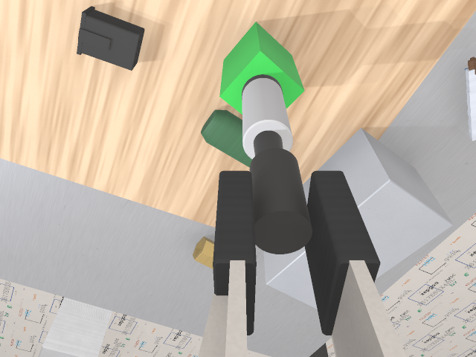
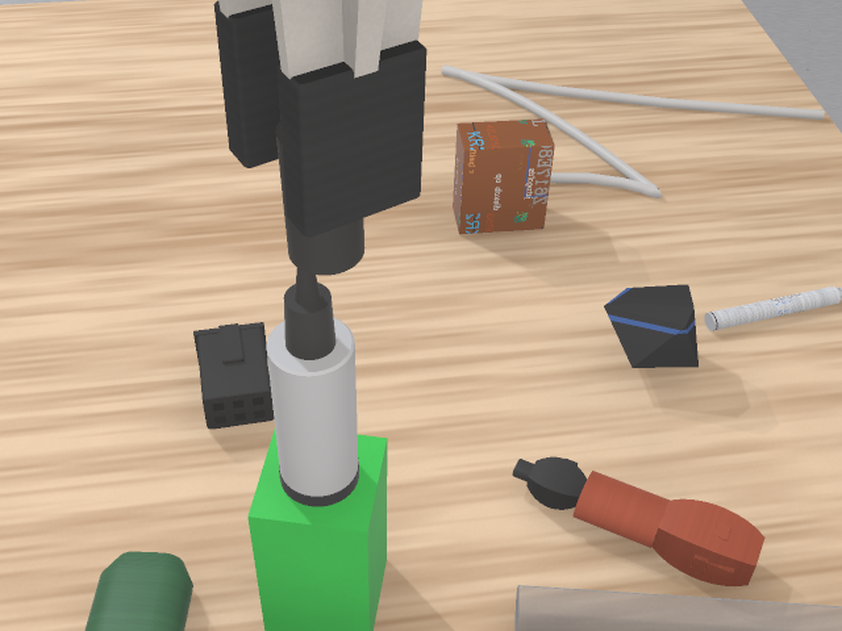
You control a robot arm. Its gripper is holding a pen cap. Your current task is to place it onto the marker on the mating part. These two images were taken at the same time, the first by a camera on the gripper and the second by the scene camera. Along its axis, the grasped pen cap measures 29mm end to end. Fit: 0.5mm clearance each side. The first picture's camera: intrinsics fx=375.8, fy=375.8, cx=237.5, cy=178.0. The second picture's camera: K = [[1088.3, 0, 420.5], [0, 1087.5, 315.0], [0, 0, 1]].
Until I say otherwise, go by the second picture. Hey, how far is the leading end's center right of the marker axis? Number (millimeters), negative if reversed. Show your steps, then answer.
Leading end at [326, 250], marker at [305, 265]
Gap along the axis ≈ 1.8 mm
Pushed straight on, it lands at [326, 257]
Its miss has a component of 21.9 px right
Scale that way ≈ 5.1 px/mm
Offset = 21.9 / 5.1 = 4.3 mm
=> 4.3
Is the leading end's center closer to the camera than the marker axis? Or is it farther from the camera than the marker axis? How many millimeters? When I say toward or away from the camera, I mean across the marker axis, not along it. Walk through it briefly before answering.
The second picture: leading end at [326, 250], marker at [305, 265]
The first picture: leading end at [273, 168], marker at [271, 177]
Let g be the gap along the axis, d the offset away from the second picture's camera, and s the offset to the right in the second picture
s ≈ 4.3 mm
In the second picture it looks 2.6 mm out along the axis: 0.75 g + 0.66 d - 0.01 s = 2.6
In the first picture it looks -2.7 mm out along the axis: 0.58 g - 0.47 d - 0.66 s = -2.7
Solving: g = 1.8 mm, d = 1.9 mm
=> farther, 1.9 mm
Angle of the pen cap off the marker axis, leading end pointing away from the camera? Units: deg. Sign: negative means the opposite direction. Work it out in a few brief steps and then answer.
If it were straight, the pen cap would be seen about 49° from end-on
It's seen about 49° from end-on
Its tail end leans 49 - 49 = 0°
=> 0
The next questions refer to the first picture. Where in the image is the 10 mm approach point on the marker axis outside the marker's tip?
[274, 196]
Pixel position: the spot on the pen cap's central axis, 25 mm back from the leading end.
[280, 223]
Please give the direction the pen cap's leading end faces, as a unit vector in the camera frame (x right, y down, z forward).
[0.01, -0.59, 0.81]
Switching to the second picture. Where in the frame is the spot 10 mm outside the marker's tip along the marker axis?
[302, 225]
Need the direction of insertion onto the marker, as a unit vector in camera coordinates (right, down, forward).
[-0.02, 0.72, 0.70]
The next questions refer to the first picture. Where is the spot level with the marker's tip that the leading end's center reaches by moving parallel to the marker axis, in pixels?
[273, 164]
